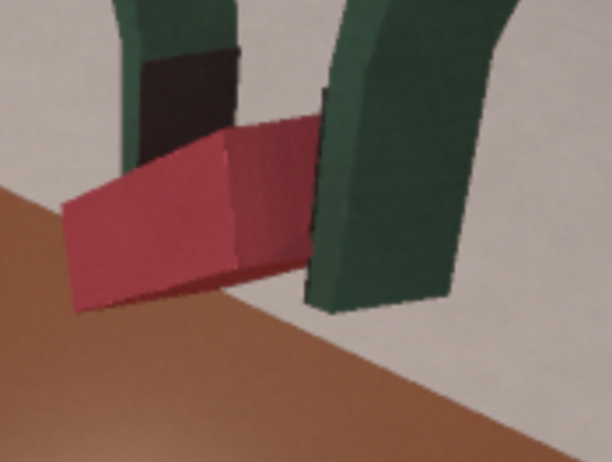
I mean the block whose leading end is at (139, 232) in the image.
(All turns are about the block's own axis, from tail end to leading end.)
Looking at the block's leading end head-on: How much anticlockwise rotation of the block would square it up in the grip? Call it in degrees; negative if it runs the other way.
-19
